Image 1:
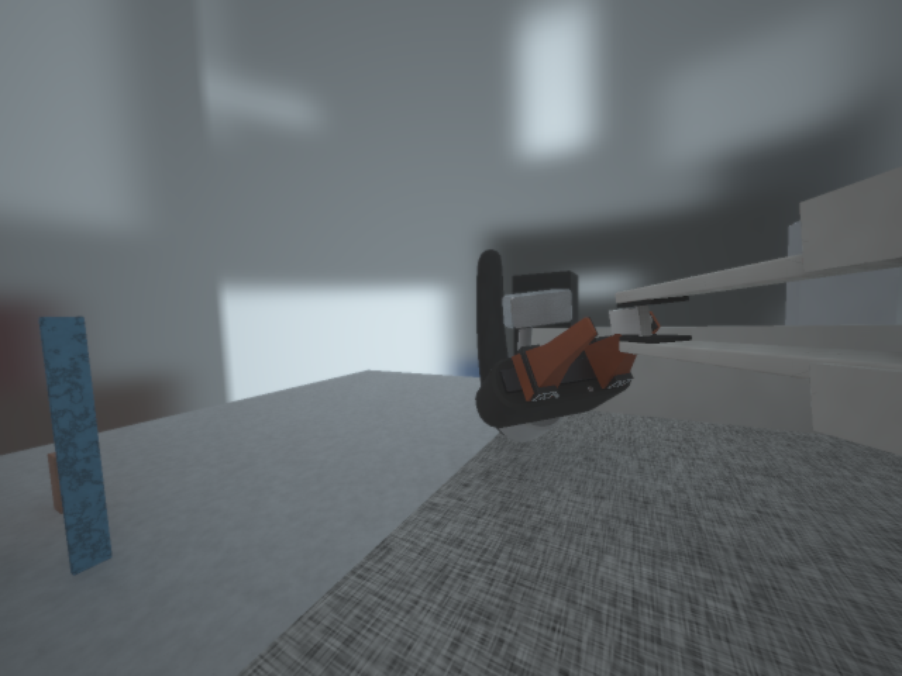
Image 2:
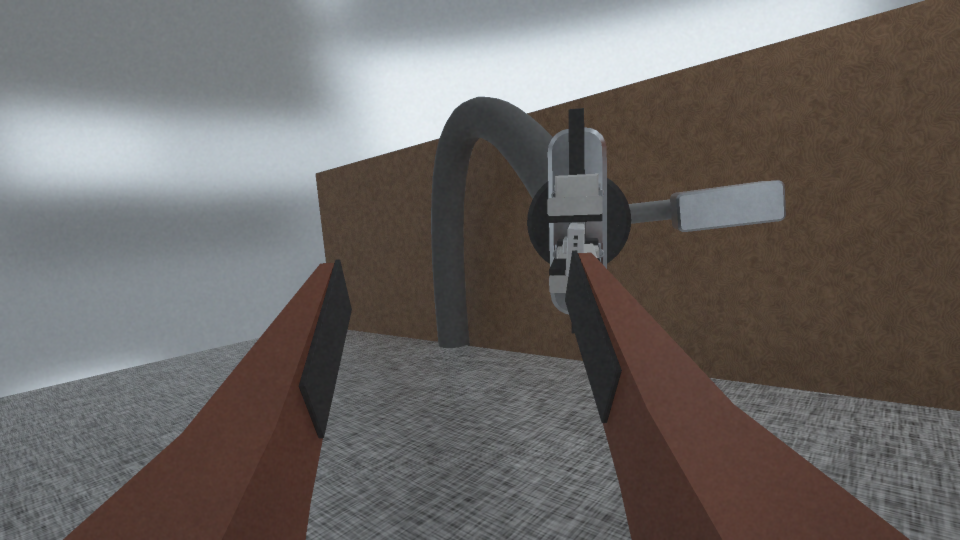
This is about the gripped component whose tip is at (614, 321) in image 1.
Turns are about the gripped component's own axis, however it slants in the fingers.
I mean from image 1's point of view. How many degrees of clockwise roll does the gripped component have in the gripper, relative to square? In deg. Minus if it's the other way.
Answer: -3.6

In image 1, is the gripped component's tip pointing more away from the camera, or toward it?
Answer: away

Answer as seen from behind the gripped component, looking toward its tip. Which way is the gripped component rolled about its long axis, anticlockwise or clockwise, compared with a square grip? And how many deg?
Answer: 3.6° anticlockwise
